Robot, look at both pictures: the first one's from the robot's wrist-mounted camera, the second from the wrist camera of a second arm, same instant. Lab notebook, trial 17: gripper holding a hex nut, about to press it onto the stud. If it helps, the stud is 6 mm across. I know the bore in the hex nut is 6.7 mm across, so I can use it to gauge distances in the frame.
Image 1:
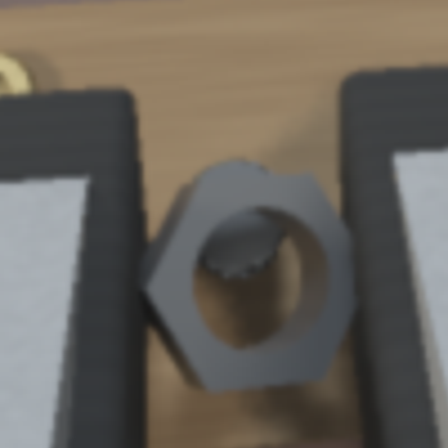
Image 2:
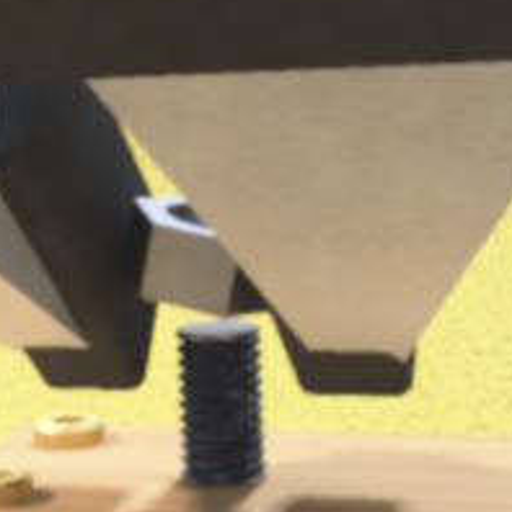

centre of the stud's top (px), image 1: (234, 213)
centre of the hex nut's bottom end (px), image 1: (236, 279)
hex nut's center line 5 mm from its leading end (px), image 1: (261, 279)
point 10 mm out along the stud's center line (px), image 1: (232, 197)
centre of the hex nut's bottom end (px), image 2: (202, 292)
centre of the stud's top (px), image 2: (217, 326)
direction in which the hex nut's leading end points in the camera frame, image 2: [-0.15, 0.94, 0.31]
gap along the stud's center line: 2.9 mm
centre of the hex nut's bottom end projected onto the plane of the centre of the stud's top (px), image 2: (204, 336)
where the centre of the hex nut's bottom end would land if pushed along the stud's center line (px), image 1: (237, 281)
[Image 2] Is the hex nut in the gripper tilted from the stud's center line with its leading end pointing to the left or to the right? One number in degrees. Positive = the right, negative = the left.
-12.7
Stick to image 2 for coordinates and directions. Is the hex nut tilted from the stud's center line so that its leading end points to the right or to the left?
left
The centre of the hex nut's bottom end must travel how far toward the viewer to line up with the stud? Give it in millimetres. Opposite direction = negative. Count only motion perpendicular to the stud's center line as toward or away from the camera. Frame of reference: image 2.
-3.3
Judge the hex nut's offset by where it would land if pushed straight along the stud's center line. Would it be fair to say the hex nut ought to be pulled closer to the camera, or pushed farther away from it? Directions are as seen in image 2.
pushed
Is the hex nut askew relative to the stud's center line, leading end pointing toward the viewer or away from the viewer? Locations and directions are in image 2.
away
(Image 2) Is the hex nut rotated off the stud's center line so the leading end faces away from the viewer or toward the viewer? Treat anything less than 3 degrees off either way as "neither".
away
